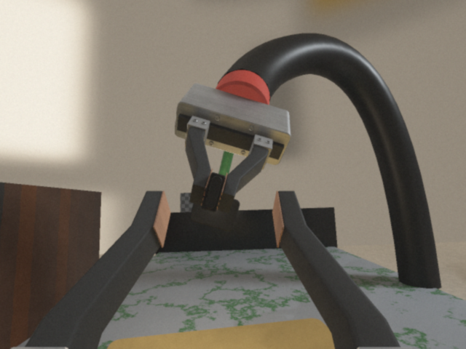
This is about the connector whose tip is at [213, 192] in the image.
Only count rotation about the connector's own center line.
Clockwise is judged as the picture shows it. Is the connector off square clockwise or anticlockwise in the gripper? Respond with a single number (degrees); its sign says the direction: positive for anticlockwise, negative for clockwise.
0
